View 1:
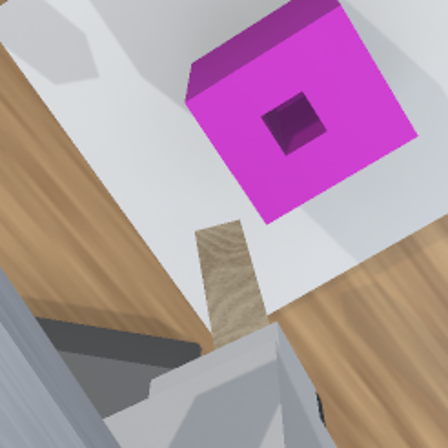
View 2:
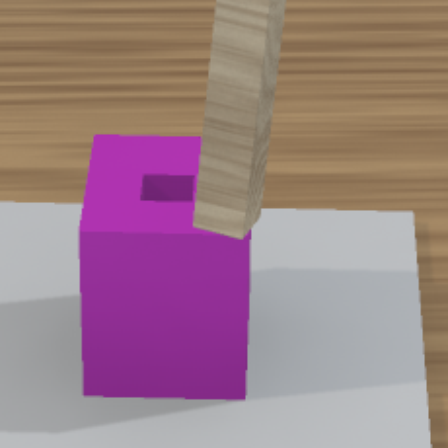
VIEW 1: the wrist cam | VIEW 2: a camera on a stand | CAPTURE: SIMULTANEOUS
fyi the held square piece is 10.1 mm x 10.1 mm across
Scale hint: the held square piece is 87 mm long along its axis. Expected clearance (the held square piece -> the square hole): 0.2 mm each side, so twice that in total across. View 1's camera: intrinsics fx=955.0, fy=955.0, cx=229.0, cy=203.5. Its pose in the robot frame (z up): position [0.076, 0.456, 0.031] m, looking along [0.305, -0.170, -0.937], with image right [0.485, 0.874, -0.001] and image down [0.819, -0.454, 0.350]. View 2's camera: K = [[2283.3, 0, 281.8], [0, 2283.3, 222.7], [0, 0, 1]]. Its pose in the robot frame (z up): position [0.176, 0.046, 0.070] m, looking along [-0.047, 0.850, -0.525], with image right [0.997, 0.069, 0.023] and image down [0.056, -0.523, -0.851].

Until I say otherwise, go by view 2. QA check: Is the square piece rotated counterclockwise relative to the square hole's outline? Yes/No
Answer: No

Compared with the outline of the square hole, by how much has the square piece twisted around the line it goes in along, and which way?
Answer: Clockwise, 19°.

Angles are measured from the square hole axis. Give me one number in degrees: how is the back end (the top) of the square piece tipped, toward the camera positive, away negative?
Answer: -4°

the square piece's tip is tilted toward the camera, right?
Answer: yes

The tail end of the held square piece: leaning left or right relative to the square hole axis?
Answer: Right

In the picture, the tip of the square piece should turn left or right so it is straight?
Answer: right

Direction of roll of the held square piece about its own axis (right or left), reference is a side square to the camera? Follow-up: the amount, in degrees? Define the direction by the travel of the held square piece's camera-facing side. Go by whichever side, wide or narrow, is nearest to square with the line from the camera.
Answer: Left, 18°

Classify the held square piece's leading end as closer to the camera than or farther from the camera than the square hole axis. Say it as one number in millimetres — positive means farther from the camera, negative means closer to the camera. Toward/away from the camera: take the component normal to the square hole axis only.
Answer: -26.8

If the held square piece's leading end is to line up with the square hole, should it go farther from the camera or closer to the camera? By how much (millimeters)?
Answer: Farther, 26.8 mm

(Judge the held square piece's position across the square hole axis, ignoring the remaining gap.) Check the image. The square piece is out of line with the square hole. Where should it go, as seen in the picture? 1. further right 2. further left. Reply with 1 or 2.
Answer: 2

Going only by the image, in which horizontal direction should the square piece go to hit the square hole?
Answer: Leftward
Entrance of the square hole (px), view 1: [294, 124]
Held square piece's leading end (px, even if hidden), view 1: [222, 244]
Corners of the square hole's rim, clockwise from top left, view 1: [260, 116], [302, 91], [327, 131], [285, 156]
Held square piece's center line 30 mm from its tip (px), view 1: [237, 312]
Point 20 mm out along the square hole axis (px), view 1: [300, 151]
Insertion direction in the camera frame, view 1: [0.00, -0.35, 0.94]
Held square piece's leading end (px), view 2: [226, 223]
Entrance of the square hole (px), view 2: [167, 187]
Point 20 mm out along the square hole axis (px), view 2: [167, 101]
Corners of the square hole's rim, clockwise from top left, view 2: [143, 174], [194, 175], [192, 202], [140, 200]
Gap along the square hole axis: 8.1 mm
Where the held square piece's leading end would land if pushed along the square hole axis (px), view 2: [226, 259]
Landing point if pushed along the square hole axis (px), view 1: [222, 230]
